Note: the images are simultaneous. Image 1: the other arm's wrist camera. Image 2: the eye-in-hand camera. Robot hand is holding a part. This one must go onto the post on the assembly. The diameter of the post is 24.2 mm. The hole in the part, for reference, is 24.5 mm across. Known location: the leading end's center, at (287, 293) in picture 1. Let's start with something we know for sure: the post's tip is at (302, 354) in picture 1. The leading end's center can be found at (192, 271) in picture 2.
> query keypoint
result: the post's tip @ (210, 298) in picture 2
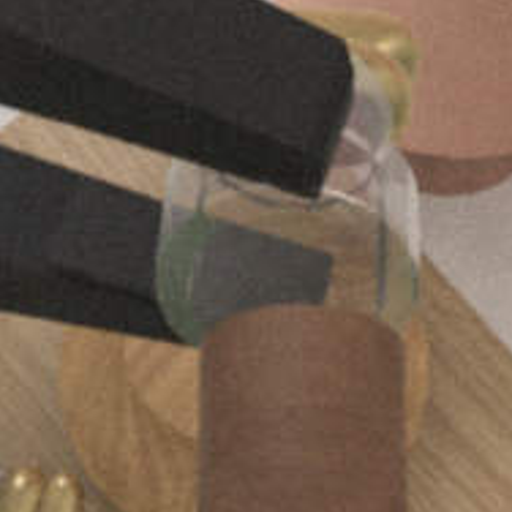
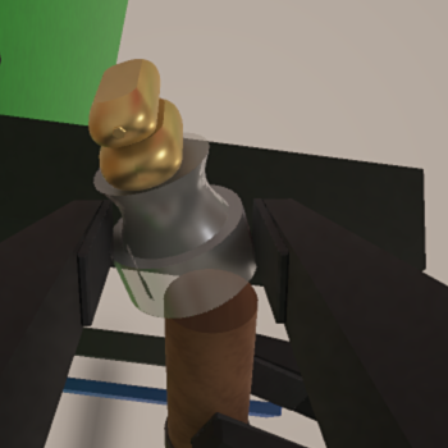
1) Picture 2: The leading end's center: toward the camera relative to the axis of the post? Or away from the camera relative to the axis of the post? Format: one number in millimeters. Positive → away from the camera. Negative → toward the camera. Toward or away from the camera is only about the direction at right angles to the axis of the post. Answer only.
-2
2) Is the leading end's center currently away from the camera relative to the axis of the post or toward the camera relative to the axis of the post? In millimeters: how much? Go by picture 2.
2 mm toward
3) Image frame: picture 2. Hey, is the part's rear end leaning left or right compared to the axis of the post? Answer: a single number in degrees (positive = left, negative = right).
+17.0
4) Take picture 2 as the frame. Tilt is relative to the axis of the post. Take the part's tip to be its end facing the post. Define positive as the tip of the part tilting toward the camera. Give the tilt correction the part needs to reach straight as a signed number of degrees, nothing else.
-1.8
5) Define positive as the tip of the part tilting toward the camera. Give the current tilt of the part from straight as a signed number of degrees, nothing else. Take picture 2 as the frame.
1.8
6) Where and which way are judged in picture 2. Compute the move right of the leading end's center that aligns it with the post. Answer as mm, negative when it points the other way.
+5
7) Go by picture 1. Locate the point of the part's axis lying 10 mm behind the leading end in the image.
(290, 235)
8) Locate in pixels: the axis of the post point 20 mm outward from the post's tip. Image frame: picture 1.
(302, 201)
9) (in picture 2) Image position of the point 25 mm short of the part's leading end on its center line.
(159, 185)
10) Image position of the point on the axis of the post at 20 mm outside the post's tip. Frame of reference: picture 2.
(212, 235)
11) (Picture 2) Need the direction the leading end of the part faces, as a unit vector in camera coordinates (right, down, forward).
[0.29, 0.81, 0.51]
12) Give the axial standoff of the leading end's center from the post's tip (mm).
10
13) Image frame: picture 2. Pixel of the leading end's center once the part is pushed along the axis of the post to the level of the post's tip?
(192, 303)
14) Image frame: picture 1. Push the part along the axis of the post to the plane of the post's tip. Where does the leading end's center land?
(287, 371)
